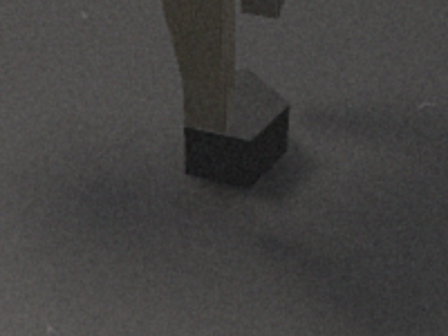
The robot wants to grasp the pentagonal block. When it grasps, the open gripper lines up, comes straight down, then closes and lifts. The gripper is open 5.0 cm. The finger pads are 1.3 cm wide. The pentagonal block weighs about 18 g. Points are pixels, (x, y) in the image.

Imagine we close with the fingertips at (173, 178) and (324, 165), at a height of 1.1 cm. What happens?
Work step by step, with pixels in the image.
Way in: clear.
The fingers overlap it by 1.1 cm from their tips.
They meet a corner or a slope.
That's too steep for friction to hold.
Answer: It slips out as the fingers close.
